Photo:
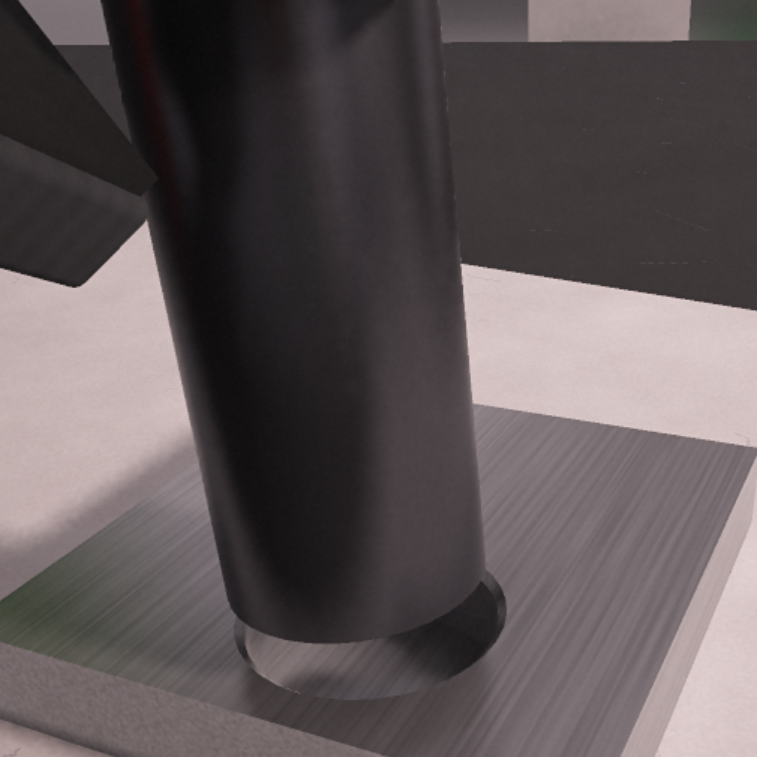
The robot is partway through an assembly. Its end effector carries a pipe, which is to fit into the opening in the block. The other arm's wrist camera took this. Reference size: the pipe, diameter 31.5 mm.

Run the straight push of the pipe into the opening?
Not yet. Swing the pipe's top 2° right and 3° closer to the camera, pivoting on its leading end. Shift the pipe 0.12 cm right and 0.20 cm farther from the camera. Then push it straight in.
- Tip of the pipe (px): (357, 569)
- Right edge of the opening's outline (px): (496, 597)
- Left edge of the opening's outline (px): (243, 625)
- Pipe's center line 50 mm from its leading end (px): (294, 142)
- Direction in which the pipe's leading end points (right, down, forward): [0.07, 0.89, 0.44]
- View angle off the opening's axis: 55°
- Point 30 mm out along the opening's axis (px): (351, 394)
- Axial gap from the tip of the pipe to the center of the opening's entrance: 0.77 cm
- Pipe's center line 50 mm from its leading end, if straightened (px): (315, 145)
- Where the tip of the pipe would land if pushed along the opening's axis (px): (362, 621)
